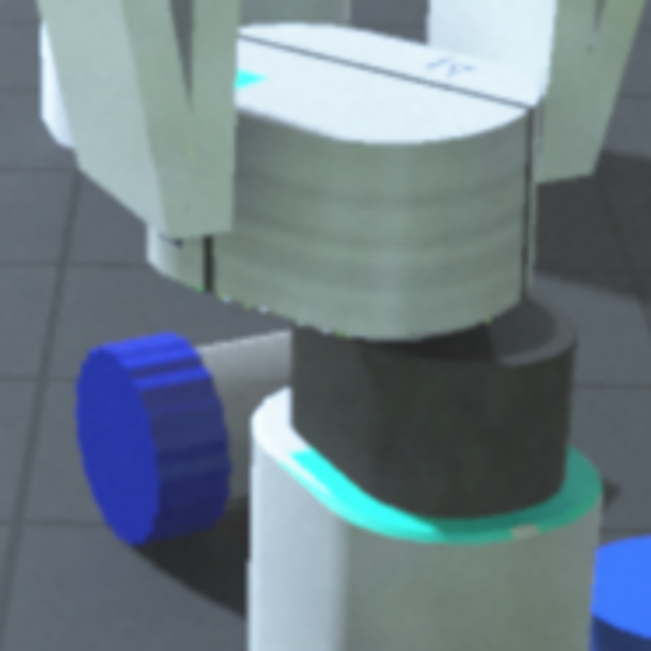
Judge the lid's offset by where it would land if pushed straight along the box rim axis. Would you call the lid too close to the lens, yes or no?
Yes

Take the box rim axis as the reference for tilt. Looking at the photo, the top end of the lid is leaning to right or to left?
left

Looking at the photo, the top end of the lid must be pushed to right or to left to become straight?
right

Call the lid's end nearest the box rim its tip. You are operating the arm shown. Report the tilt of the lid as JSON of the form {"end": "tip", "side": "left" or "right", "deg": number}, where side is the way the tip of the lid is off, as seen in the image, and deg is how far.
{"end": "tip", "side": "right", "deg": 2}

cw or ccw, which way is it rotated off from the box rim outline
ccw

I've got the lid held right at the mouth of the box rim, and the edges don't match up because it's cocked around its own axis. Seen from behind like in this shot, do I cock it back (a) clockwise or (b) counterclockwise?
a

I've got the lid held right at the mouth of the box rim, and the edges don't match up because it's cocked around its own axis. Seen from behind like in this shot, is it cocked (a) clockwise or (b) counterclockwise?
b

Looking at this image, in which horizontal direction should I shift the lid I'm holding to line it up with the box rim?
To the right.

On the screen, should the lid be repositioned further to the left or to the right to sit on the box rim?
It should be repositioned further to the right.

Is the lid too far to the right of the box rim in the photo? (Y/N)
N

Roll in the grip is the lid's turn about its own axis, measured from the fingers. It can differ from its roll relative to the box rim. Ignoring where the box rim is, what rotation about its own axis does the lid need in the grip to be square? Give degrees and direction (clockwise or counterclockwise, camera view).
23° clockwise

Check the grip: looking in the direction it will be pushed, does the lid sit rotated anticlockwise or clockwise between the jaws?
It sits rotated anticlockwise between the jaws.

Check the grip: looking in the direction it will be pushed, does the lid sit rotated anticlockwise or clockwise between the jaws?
It sits rotated anticlockwise between the jaws.
